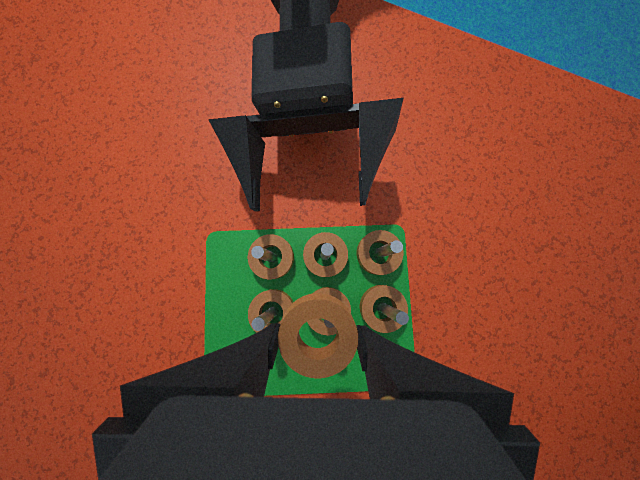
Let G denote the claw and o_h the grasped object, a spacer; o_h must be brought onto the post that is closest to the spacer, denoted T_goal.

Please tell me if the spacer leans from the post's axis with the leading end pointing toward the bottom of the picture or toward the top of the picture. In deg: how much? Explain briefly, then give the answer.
Leading end at (317, 329)
10 mm back along its center line: (318, 336)
If it were straight, that would be at (317, 333)
The difference has a component of 3.5 px toward the bottom of the picture
At about 2.09 px/mm, that's 3.5 / 2.09 = 1.7 mm
Its tail end leans asin(1.7 / 10) = 10° that way, so its leading end points toward the top of the picture
Answer: Up, 10 degrees

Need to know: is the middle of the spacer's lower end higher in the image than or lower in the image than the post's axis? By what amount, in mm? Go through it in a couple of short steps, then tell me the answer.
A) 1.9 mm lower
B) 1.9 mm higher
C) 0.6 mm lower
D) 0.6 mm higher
Leading end at (317, 329), post at (330, 321)
Gap along the axis ≈ 35.2 mm
Pushed straight on, it lands at (318, 318)
Its miss has a component of 3.0 px toward the top of the picture
Scale that way ≈ 1.55 px/mm
Offset = 3.0 / 1.55 = 1.9 mm
Answer: B

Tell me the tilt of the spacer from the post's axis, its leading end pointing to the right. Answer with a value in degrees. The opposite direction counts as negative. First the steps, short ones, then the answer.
Leading end at (317, 329)
10 mm back along its center line: (318, 336)
If it were straight, that would be at (317, 333)
The difference has a component of 0.3 px to the right
At about 2.01 px/mm, that's 0.3 / 2.01 = 0.1 mm
Its tail end leans asin(0.1 / 10) = 1° that way, so its leading end points to the left
Answer: -1

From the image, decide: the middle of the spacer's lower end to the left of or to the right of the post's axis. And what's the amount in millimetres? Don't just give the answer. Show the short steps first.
Leading end at (317, 329), post at (330, 321)
Gap along the axis ≈ 35.2 mm
Pushed straight on, it lands at (318, 318)
Its miss has a component of 12.2 px to the left
Scale that way ≈ 1.5 px/mm
Offset = 12.2 / 1.5 = 8.1 mm
Answer: Left, 8.1 mm
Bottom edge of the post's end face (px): (330, 327)
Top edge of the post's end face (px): (330, 314)
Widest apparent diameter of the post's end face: 13 px
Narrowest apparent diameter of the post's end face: 13 px
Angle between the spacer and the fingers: 7 degrees
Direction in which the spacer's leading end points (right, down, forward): [-0.02, -0.04, 1.00]
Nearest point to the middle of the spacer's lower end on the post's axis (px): (333, 332)
